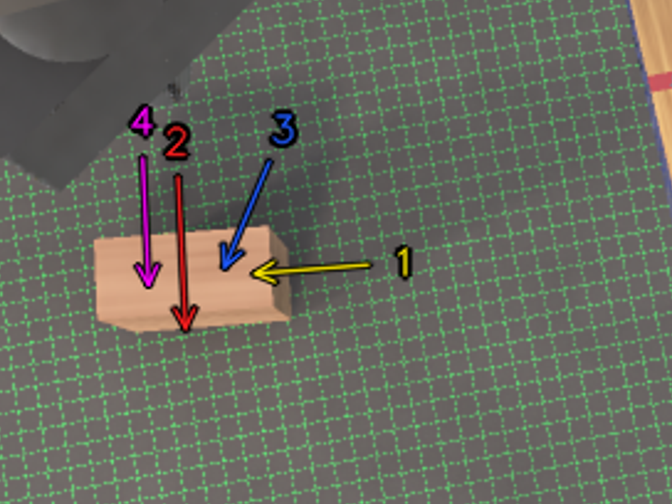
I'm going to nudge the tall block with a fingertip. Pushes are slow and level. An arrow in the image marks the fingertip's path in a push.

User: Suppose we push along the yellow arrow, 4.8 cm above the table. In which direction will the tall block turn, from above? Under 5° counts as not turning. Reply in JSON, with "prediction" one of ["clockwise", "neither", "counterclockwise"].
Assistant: {"prediction": "neither"}
